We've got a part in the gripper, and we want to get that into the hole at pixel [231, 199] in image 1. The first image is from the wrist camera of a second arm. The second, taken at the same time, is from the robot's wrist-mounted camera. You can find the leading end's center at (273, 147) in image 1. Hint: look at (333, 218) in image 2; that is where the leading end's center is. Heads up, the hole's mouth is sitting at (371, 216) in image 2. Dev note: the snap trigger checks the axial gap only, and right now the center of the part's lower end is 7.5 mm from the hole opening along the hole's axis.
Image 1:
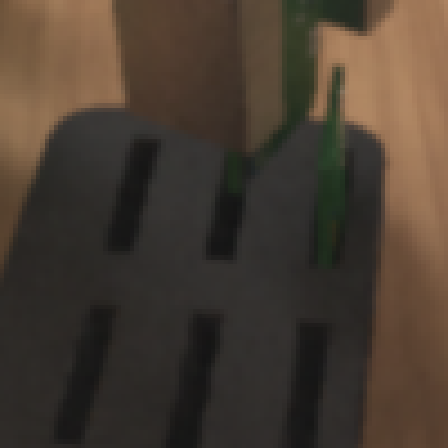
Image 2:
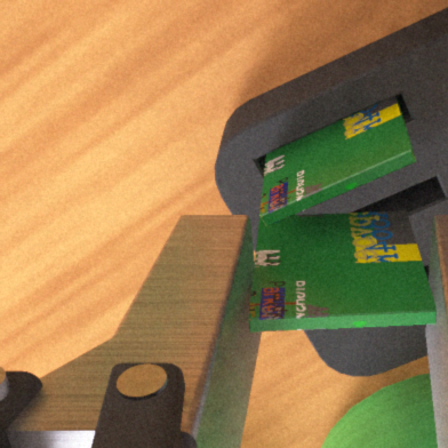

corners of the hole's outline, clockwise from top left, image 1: (229, 144), (256, 146), (234, 259), (205, 257)
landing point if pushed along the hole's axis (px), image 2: (332, 198)
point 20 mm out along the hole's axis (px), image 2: (381, 277)
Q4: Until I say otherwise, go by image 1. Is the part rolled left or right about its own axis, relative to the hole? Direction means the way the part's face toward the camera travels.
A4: left
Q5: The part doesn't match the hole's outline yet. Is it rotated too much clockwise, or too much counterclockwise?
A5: It's rotated too much clockwise.
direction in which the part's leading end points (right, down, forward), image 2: [-0.08, -0.47, 0.88]
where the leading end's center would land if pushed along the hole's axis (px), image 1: (274, 182)
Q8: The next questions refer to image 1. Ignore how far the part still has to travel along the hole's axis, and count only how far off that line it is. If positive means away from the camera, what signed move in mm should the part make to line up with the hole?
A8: -4 mm
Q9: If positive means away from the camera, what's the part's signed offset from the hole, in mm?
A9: +4 mm
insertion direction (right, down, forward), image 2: [-0.07, -0.53, 0.85]
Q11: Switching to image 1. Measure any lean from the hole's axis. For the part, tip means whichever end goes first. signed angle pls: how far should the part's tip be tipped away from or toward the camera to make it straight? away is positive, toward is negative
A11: -2°
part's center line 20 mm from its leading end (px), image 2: (339, 276)
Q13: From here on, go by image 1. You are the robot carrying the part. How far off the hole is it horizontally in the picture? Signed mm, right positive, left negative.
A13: +7 mm
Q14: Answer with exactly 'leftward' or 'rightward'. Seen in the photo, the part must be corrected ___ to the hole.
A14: leftward
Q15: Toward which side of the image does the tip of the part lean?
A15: Left
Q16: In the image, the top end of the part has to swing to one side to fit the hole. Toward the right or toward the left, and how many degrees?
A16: Toward the left, 2°
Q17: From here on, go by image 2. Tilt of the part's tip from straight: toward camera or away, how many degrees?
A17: Away, 3°
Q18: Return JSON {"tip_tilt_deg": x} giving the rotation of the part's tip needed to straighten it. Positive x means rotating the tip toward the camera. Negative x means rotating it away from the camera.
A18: {"tip_tilt_deg": 3}
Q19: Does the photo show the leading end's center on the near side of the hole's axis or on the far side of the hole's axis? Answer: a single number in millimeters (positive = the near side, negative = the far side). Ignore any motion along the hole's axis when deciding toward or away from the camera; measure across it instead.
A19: +4
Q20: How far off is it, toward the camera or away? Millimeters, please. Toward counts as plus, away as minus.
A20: +4 mm
